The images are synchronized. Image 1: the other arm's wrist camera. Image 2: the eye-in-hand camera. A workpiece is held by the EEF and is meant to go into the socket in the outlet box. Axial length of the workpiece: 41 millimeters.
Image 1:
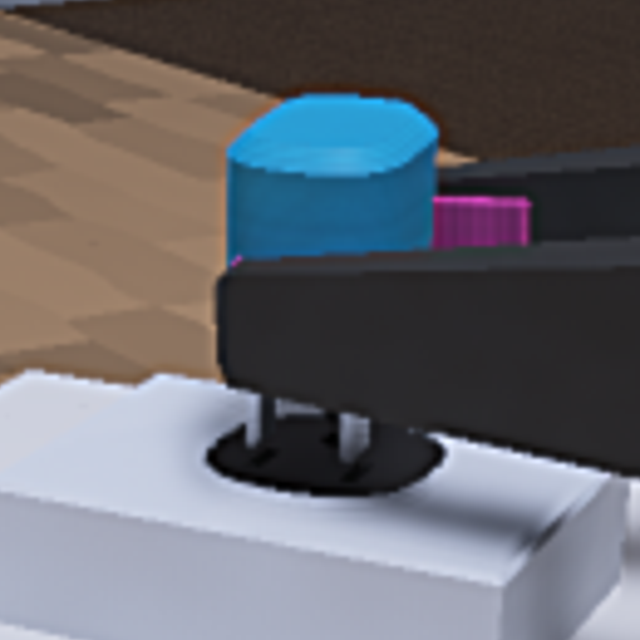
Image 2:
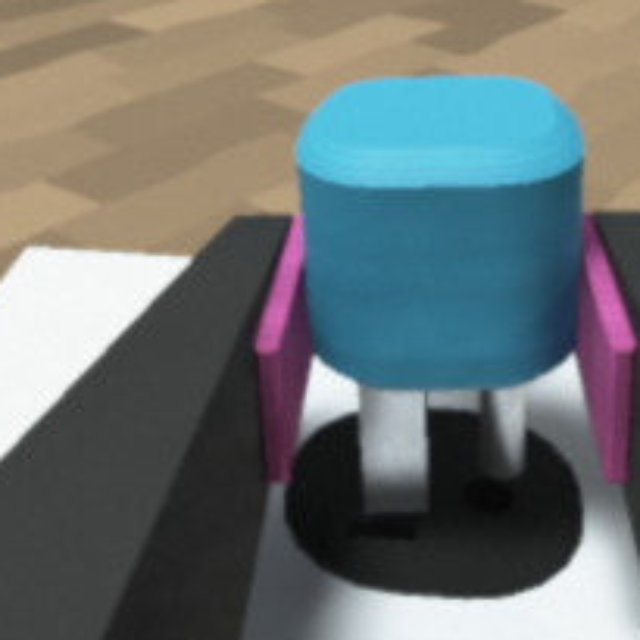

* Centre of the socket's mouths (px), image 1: x=325, y=453
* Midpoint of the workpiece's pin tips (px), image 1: x=322, y=432
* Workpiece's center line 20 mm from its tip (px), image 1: x=327, y=286
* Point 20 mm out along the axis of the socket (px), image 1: x=334, y=304
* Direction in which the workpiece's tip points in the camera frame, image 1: [0.06, 0.87, 0.49]
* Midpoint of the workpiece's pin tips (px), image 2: x=447, y=467
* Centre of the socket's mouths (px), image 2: x=433, y=491
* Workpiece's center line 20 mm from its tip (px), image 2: x=443, y=306
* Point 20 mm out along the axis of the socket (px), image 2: x=445, y=331
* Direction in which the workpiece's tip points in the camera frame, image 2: [0.04, 0.92, 0.39]
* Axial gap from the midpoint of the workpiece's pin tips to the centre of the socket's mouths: 2.4 mm
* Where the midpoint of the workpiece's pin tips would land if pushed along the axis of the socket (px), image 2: x=445, y=485
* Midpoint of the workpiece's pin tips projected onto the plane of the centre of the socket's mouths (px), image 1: x=321, y=449
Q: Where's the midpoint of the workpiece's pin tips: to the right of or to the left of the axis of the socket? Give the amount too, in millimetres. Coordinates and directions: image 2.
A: Right, 1.2 mm
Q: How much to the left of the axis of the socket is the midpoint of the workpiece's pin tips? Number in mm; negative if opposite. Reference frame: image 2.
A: -1.2
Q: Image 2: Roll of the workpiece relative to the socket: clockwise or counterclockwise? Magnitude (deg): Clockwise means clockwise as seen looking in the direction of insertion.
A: Counterclockwise, 1.0°
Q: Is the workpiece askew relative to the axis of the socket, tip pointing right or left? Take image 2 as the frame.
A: Right
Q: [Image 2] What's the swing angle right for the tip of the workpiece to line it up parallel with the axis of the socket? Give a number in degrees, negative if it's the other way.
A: -4.7
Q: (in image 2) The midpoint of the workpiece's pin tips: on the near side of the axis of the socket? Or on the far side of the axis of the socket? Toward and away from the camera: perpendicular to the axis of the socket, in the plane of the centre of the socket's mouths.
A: Far side
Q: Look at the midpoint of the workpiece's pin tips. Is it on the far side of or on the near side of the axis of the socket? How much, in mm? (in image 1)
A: Far side, 1.5 mm
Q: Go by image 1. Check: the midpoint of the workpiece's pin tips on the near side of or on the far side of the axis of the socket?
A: Far side
